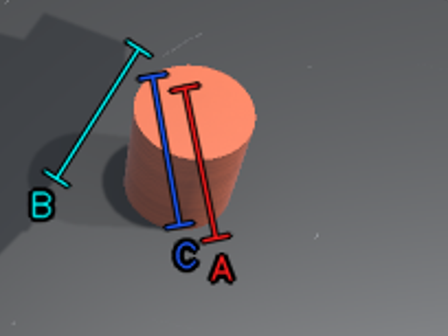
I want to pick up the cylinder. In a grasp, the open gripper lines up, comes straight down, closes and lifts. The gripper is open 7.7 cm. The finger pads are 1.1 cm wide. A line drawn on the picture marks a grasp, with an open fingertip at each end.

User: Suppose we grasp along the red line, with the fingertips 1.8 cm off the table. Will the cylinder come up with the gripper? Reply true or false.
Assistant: true
